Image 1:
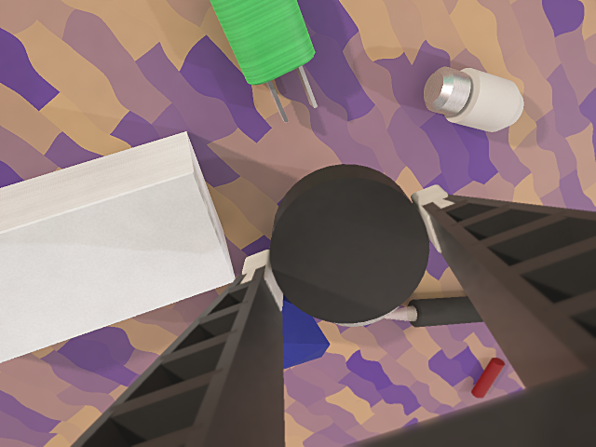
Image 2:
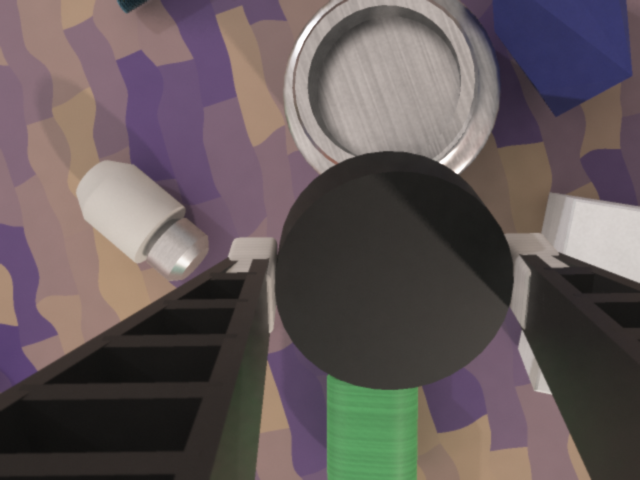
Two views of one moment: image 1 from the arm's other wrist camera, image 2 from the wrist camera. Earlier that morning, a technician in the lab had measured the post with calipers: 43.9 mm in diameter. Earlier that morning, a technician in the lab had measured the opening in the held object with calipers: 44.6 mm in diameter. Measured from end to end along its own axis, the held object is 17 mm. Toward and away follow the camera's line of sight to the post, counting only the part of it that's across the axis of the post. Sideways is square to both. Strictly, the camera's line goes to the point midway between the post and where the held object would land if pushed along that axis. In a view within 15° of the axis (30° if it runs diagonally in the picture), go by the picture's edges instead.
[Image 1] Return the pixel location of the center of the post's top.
(367, 286)
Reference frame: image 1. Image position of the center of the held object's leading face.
(344, 234)
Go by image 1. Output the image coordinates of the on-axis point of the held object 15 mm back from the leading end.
(348, 252)
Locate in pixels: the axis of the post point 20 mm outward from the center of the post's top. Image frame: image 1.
(388, 318)
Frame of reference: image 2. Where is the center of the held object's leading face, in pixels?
(386, 255)
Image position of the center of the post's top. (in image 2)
(382, 84)
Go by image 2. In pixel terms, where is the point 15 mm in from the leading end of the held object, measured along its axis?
(393, 283)
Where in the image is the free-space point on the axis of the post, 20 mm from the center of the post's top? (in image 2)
(373, 73)
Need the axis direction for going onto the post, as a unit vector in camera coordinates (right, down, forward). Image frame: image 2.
[0.18, -0.11, 0.98]
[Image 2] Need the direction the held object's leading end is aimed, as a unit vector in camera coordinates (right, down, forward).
[0.00, -0.35, 0.94]
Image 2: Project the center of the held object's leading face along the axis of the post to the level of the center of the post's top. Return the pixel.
(391, 248)
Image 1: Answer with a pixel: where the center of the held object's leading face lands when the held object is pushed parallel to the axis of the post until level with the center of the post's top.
(330, 214)
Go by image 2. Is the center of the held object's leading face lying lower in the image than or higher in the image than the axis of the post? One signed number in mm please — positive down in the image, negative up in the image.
38.7
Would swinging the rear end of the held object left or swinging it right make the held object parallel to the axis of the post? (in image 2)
Left
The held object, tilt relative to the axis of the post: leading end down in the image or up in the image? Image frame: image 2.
Up
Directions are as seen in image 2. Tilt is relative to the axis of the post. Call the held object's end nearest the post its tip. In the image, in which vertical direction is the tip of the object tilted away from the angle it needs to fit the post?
Up
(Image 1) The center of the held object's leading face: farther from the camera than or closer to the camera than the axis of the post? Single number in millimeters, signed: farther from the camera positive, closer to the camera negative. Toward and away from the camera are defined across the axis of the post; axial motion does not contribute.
-38.6
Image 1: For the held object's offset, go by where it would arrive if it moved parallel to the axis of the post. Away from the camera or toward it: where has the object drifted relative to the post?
Toward it
